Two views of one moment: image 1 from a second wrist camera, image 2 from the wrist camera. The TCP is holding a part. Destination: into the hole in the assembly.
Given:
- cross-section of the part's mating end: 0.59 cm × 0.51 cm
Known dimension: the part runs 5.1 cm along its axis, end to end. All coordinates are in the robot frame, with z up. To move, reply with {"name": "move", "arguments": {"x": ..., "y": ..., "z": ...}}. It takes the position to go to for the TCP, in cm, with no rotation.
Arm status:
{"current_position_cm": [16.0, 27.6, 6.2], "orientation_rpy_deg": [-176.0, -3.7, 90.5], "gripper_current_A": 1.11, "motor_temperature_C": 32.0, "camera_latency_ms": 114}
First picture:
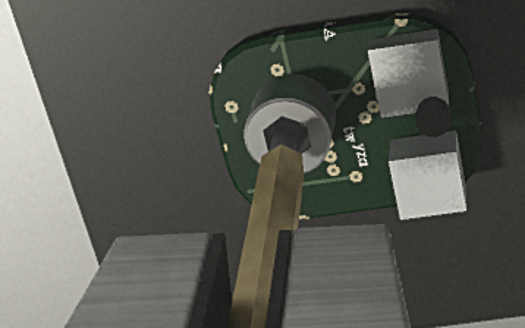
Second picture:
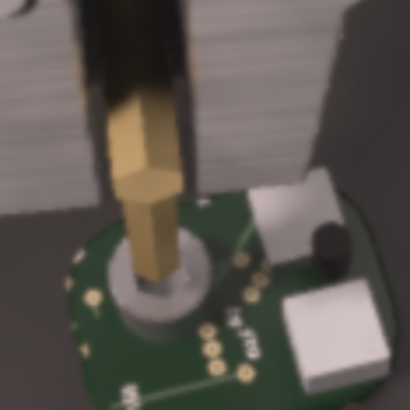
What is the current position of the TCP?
[16.0, 27.6, 6.2]
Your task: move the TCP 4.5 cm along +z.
{"name": "move", "arguments": {"x": 16.0, "y": 27.6, "z": 10.7}}
